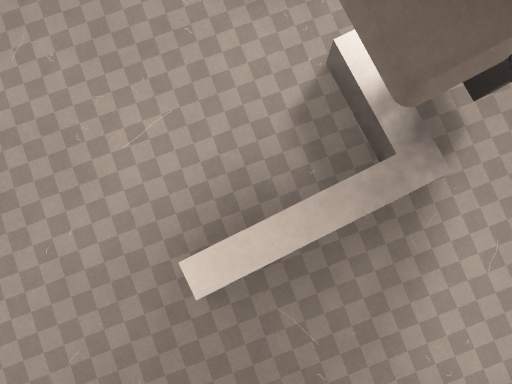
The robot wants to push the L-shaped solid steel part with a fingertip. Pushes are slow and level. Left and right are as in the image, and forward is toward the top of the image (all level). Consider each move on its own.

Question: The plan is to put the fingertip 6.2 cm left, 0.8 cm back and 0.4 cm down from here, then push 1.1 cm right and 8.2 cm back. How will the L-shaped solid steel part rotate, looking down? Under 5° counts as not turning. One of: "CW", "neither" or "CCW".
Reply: neither

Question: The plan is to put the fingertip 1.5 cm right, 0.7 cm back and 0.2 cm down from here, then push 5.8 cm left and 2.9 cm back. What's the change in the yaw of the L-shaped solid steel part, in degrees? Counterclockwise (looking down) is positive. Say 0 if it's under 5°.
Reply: 0

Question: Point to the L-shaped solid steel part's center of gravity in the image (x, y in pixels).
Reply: (333, 179)

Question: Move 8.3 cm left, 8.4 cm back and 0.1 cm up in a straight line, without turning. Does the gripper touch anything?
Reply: Yes.

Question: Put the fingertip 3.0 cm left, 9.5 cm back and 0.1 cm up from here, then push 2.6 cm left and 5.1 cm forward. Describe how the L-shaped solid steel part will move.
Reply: It slides along with almost no turn.

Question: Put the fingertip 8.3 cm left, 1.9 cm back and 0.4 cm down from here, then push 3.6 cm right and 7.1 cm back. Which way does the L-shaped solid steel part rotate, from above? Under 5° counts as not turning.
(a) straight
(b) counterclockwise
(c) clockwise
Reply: b

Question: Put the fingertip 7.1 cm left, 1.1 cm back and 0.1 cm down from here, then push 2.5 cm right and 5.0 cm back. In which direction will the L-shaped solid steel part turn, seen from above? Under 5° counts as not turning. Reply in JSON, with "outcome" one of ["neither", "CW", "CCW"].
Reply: {"outcome": "neither"}

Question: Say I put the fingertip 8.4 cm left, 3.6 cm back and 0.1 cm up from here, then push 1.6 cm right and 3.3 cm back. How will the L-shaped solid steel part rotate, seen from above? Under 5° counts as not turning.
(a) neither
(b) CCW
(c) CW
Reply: b

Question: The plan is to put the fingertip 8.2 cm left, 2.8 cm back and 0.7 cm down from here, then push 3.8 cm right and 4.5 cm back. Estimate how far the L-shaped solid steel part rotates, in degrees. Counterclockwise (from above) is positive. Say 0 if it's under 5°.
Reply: 32
